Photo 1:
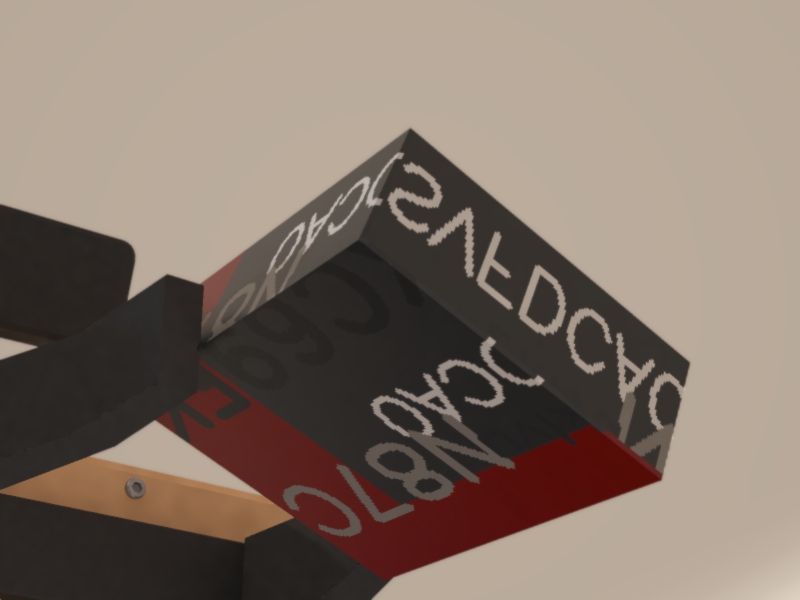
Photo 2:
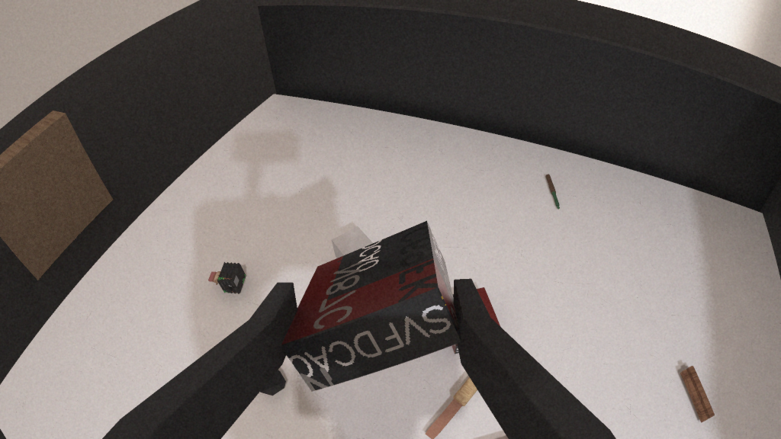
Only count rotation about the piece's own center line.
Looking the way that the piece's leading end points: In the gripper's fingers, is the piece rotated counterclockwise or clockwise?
counterclockwise
